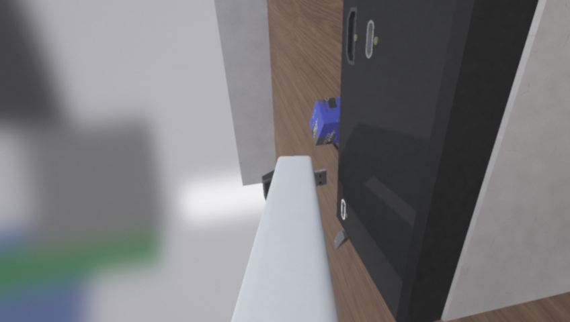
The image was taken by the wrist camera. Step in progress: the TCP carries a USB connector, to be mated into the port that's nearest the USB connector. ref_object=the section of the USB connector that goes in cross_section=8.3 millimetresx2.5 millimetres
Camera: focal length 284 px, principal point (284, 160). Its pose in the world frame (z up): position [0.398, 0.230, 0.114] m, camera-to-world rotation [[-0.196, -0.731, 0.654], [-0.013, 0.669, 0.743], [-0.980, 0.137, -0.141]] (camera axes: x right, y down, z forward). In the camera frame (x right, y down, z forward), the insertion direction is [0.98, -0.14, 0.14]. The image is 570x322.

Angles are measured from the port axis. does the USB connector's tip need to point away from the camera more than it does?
no

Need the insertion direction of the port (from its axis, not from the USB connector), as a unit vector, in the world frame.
[0.00, 0.00, -1.00]

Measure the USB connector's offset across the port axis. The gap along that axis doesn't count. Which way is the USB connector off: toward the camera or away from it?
Away from the camera, 5 mm.

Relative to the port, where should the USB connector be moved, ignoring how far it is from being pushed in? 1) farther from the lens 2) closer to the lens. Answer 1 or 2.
2

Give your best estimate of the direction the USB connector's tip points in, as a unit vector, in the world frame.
[0.09, 0.03, -1.00]

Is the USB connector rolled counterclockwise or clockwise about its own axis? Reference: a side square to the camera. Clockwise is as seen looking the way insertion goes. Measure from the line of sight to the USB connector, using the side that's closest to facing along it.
Clockwise

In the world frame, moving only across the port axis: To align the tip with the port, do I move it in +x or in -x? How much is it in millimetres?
-x, 16 mm

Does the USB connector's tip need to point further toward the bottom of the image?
Yes

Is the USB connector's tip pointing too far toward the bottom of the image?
No

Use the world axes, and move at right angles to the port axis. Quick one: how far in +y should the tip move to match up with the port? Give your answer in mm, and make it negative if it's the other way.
+4

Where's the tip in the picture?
(325, 176)

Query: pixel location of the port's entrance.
(343, 209)

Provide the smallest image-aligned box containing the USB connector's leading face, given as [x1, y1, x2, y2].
[324, 168, 327, 184]

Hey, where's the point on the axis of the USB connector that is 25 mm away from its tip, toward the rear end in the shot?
(272, 187)

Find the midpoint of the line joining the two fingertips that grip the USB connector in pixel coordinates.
(295, 179)

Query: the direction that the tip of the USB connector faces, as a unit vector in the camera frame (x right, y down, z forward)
[0.96, -0.18, 0.22]

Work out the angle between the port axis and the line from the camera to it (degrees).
72°

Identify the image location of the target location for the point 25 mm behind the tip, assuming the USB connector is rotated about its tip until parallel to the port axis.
(271, 184)

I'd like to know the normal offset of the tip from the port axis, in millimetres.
16 mm
